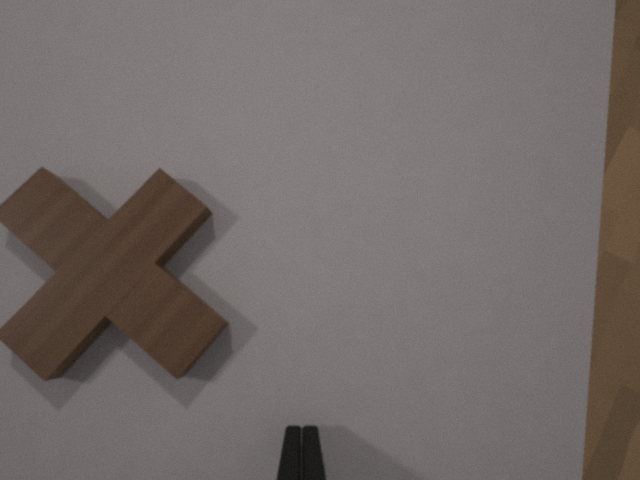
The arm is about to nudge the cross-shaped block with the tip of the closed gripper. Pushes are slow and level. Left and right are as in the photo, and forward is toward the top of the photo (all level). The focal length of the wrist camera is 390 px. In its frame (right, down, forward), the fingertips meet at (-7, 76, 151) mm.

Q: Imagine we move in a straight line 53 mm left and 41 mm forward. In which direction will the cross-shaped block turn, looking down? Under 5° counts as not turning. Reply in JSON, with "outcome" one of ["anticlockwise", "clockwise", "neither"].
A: {"outcome": "neither"}

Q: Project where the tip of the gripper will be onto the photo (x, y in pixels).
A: (171, 327)

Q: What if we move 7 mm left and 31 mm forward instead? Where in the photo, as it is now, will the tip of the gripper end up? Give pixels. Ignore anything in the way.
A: (284, 352)

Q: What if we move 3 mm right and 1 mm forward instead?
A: (309, 434)

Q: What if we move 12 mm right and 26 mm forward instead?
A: (332, 366)
